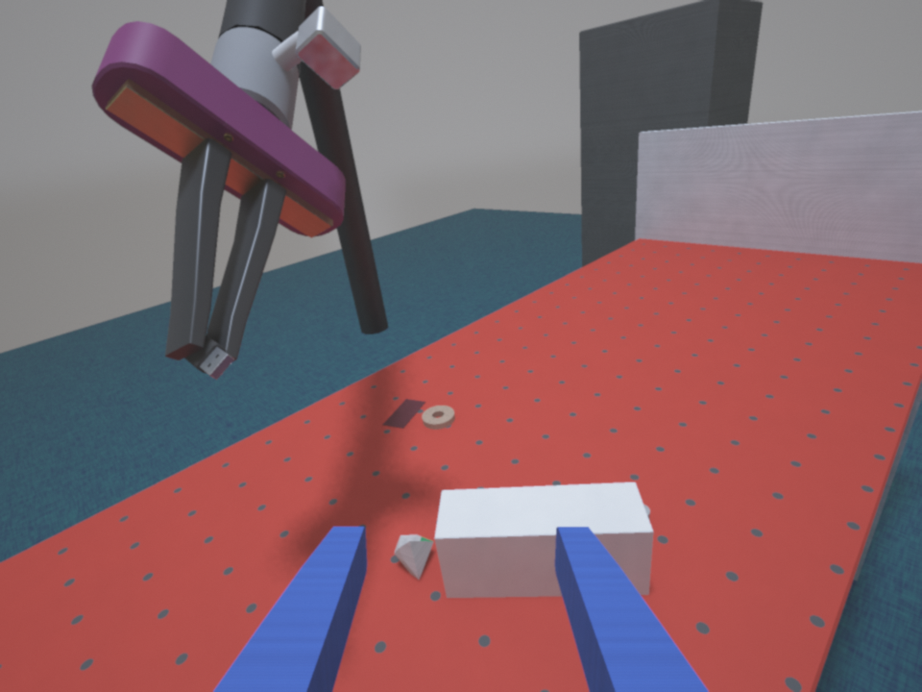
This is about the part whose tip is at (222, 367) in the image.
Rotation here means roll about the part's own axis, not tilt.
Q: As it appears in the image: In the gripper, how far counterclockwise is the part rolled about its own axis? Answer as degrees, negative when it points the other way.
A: -15
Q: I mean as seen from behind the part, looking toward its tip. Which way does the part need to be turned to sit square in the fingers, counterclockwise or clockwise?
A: clockwise
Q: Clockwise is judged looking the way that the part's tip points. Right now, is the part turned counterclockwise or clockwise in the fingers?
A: counterclockwise
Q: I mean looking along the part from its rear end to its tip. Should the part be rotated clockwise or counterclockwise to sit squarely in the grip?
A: clockwise
